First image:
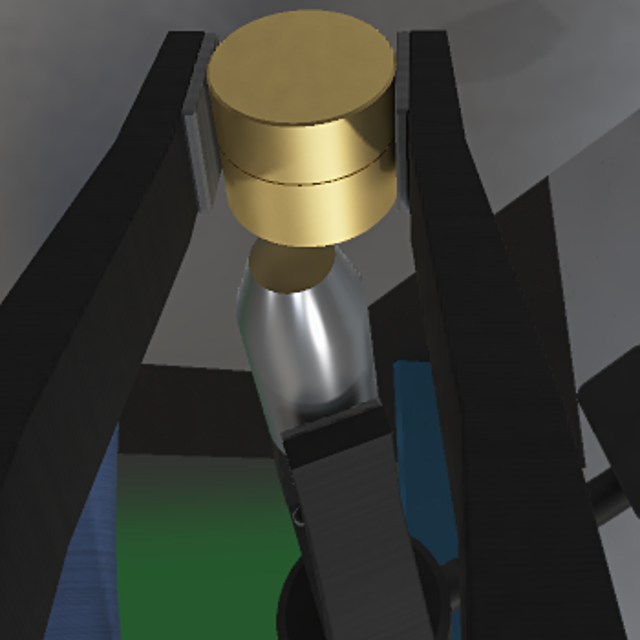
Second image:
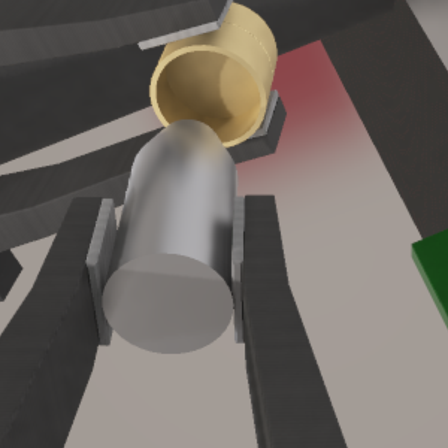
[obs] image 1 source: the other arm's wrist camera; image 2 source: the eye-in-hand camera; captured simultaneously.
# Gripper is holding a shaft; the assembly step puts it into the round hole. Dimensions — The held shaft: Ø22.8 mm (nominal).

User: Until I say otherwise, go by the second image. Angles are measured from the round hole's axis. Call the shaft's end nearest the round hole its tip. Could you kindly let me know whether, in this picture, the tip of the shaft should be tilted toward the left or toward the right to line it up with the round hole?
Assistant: The tip should be tilted toward the right.

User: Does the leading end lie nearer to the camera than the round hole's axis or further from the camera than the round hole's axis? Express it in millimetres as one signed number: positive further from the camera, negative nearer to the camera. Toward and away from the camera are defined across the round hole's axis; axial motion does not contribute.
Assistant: 5.9

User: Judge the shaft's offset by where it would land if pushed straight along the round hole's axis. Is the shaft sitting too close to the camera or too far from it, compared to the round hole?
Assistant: Too far

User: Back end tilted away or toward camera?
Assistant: toward

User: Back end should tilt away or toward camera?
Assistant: away
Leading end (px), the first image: (291, 256)
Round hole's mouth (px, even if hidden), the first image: (313, 182)
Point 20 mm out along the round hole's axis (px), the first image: (321, 265)
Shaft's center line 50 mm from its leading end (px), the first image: (320, 396)
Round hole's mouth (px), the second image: (208, 98)
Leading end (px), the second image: (189, 147)
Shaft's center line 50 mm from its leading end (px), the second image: (171, 282)
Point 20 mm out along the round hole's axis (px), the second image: (192, 145)
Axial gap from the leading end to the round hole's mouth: 12.9 mm
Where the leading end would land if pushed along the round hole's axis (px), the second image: (198, 118)
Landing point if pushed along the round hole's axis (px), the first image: (285, 201)

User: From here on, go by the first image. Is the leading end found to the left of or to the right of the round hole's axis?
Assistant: Left

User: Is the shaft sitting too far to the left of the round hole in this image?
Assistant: Yes
